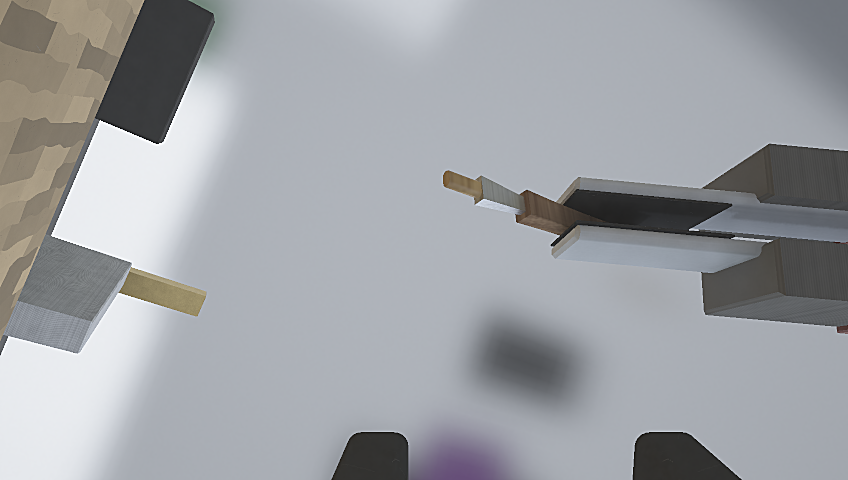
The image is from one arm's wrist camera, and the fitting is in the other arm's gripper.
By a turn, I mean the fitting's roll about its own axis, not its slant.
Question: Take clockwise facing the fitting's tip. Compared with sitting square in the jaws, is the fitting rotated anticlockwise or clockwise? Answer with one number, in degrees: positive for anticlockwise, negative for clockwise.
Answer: 13

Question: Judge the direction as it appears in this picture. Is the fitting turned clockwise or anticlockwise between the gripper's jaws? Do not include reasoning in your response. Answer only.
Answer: anticlockwise
